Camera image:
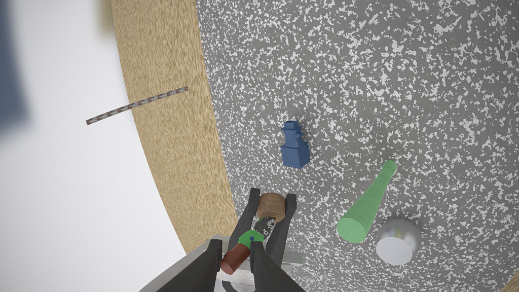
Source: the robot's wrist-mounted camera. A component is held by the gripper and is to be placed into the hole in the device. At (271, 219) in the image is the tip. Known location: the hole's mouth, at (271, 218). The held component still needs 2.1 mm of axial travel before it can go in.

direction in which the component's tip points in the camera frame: [0.51, -0.29, 0.81]
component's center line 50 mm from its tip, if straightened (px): (267, 285)
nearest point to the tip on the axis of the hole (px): (271, 220)
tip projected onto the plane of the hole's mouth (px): (271, 216)

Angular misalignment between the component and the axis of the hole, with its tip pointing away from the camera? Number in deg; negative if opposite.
20

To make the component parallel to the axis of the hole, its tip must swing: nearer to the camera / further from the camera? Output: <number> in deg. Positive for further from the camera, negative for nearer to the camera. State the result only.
-20

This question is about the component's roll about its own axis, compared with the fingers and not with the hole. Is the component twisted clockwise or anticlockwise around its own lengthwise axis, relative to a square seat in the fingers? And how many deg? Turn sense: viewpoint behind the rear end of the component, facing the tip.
Hard to tell from this view: somewhere between 50 degrees clockwise and 1 degree anticlockwise. I'd look again from closer, or from another side.

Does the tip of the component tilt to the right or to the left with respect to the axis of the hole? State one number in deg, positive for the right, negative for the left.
26

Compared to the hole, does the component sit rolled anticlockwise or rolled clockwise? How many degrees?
Unclear from this view: somewhere between 17 degrees clockwise and 34 degrees anticlockwise. A closer look or another angle would help.

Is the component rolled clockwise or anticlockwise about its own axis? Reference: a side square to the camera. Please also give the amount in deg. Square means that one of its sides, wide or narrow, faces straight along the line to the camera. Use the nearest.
Hard to tell from this view: somewhere between 2 degrees clockwise and 49 degrees anticlockwise. I'd look again from closer, or from another side.

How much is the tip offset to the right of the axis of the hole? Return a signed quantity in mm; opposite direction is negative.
0
